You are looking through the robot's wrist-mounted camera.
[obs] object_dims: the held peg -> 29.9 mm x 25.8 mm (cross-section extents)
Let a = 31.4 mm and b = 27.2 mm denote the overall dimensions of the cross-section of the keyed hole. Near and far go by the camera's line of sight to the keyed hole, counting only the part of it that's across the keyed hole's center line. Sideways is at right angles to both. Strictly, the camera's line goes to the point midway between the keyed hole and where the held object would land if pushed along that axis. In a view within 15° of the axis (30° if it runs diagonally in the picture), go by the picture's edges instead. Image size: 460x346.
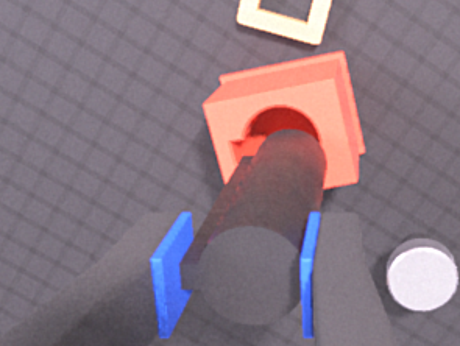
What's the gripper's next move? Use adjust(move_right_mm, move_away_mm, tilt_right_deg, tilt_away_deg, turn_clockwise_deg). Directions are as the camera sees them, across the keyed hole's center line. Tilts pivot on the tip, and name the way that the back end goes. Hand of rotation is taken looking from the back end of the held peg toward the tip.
adjust(-5.7, -4.4, 0, 0, -11)

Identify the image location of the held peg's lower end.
[291, 164]

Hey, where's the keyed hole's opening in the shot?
[281, 144]

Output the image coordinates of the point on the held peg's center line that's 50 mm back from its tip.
[273, 216]

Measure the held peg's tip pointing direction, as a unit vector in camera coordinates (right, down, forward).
[0.00, -0.31, 0.95]

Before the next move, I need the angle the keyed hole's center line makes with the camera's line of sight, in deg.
18°

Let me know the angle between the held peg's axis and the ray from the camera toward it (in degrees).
19°

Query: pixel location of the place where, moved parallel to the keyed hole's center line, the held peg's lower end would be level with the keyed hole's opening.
[292, 160]

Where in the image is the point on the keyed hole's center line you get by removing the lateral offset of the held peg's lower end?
[280, 147]
